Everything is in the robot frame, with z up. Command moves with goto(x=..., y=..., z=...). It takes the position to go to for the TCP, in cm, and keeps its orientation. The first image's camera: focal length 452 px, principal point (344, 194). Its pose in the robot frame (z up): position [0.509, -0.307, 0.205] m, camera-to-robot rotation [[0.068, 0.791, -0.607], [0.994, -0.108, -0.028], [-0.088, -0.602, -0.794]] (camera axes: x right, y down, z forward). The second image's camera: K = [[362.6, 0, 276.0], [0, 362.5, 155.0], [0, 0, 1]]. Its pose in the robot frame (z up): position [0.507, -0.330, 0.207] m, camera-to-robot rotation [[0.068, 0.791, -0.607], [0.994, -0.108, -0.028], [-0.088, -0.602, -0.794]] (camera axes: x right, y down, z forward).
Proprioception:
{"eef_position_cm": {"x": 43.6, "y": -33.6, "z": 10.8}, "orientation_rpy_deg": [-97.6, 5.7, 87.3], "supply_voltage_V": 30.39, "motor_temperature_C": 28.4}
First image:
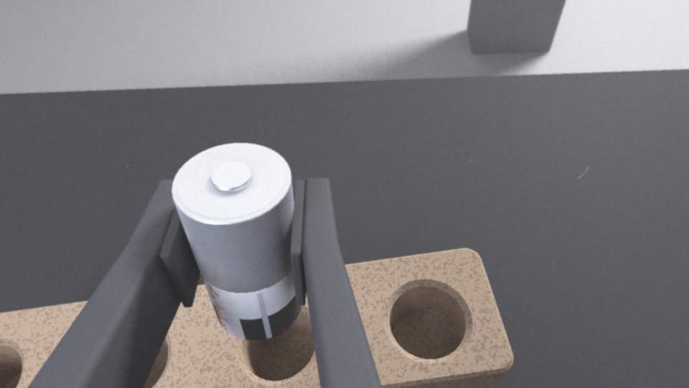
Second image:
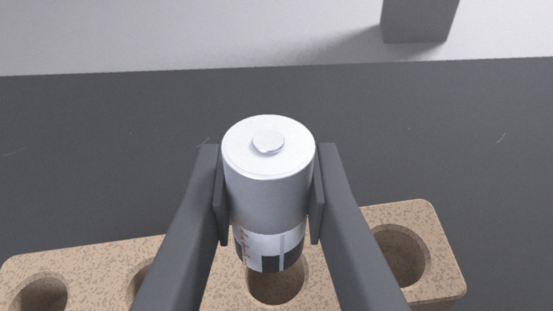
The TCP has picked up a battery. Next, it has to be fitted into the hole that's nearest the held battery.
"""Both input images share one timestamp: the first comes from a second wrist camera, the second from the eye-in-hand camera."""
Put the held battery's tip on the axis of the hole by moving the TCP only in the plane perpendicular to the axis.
goto(x=43.7, y=-33.7, z=10.8)
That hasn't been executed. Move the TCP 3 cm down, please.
goto(x=43.6, y=-33.6, z=7.8)
